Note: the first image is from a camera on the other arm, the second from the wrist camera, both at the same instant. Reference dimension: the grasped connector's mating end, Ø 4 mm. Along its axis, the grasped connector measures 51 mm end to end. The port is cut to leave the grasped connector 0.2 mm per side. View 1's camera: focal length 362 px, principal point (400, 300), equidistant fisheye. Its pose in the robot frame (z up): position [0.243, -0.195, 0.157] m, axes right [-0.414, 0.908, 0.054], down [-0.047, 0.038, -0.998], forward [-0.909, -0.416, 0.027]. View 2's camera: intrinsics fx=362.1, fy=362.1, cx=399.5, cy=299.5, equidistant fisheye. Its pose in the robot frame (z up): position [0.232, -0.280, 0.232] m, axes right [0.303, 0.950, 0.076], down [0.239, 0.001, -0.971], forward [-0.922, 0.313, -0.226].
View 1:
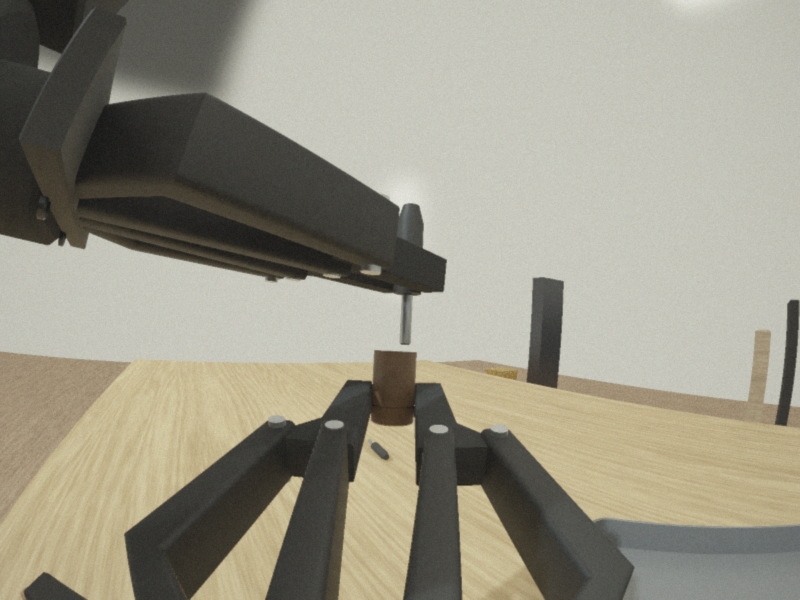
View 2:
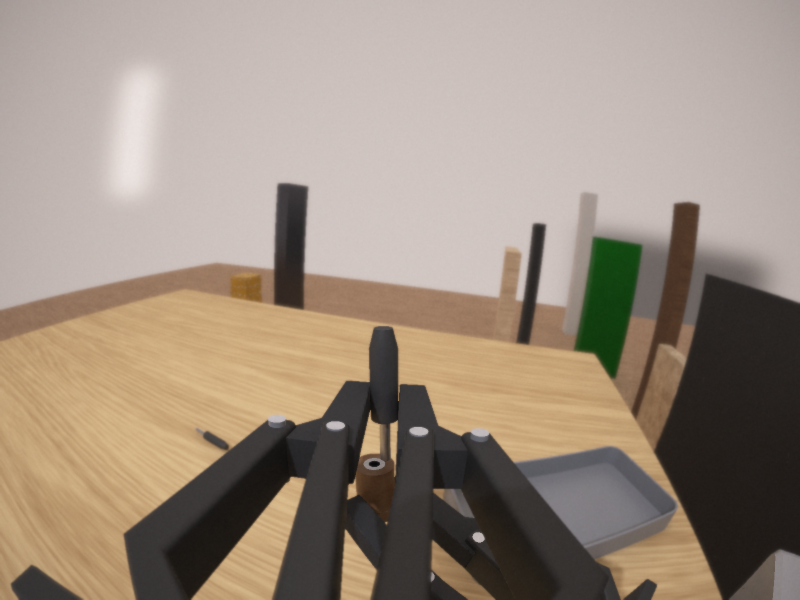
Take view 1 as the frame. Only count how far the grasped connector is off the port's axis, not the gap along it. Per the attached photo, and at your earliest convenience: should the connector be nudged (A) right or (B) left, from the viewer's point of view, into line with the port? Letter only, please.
B

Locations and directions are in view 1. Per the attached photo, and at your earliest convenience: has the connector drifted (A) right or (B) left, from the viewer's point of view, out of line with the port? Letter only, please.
A

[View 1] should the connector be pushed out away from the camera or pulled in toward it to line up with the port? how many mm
pushed out away from the camera, 3 mm

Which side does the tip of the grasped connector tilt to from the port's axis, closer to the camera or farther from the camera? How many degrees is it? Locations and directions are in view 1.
0.0°
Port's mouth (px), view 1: (395, 351)
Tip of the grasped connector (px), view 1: (404, 345)
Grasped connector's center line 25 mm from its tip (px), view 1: (408, 274)
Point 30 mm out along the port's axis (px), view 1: (399, 268)
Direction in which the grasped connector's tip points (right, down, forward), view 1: [-0.05, 0.99, -0.14]
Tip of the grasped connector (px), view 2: (385, 459)
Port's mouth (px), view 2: (374, 463)
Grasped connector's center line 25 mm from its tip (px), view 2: (384, 400)
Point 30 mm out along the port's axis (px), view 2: (371, 393)
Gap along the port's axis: 2 mm
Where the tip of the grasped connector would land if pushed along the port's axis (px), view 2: (385, 464)
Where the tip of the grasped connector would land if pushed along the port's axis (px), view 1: (404, 351)
